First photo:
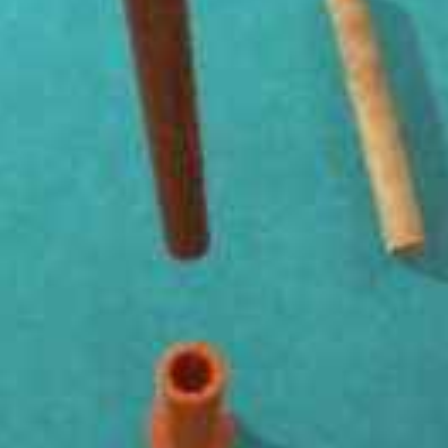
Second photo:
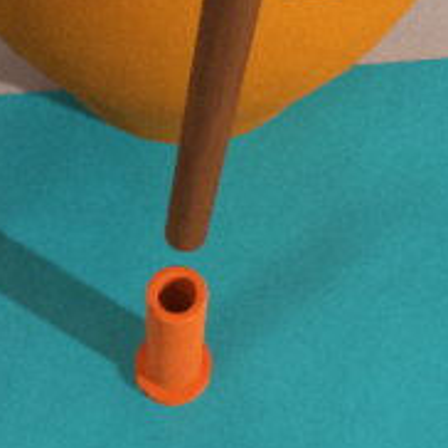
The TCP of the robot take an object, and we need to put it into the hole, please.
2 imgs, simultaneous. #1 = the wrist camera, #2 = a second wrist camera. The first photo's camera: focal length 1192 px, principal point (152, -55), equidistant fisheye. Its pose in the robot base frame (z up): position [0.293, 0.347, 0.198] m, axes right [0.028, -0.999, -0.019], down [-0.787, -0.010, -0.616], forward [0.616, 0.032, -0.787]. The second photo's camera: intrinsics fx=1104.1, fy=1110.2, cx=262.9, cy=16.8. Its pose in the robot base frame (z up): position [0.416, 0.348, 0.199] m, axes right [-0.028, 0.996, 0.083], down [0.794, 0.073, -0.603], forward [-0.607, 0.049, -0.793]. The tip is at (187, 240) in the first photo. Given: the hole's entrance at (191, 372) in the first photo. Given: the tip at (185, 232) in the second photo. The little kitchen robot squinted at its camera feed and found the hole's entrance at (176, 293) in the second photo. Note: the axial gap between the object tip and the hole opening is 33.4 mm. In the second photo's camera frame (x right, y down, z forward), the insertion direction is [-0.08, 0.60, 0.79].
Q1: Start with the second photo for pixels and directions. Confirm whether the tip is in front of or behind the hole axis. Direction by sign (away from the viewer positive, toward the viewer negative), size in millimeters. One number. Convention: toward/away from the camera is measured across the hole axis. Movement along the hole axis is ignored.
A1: -5.9
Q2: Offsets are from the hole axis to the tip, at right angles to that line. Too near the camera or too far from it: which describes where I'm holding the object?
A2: Too near the camera.
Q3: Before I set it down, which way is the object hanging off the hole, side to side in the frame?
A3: Right
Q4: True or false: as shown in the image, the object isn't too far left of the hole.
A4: True
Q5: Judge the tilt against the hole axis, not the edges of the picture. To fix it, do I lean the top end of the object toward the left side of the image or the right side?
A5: Left side
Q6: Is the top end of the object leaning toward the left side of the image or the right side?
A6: Right side
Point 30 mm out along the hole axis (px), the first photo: (193, 297)
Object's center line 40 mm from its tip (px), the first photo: (162, 58)
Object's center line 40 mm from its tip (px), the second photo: (220, 60)
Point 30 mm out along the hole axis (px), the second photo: (181, 203)
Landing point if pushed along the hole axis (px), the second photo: (179, 329)
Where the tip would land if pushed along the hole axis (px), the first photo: (185, 333)
